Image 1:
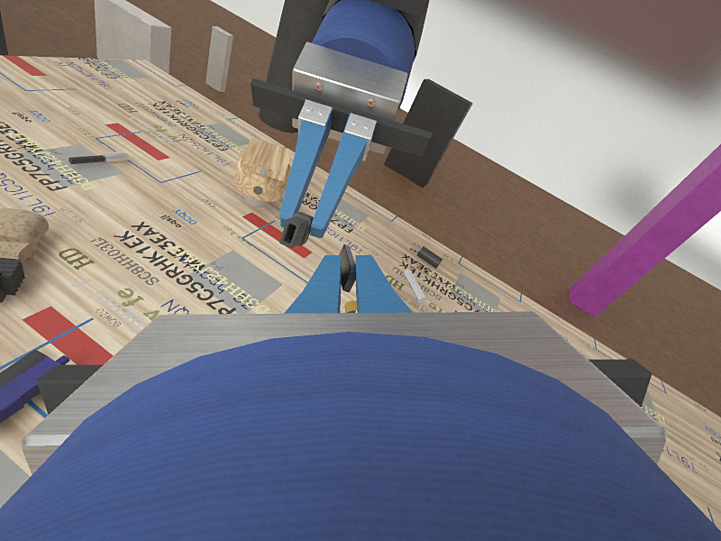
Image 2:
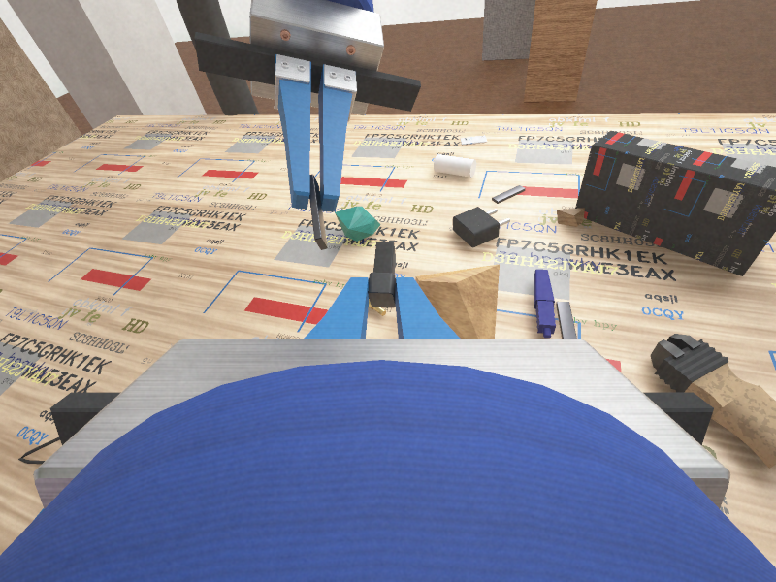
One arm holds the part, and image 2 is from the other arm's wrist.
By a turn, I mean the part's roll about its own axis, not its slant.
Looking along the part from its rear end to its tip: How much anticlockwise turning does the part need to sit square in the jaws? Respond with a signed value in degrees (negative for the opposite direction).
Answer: 25.5

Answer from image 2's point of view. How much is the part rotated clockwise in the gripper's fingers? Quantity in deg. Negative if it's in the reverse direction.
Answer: -25.5

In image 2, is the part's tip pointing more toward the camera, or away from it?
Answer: toward

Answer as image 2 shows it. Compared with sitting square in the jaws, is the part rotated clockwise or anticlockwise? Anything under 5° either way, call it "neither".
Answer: anticlockwise
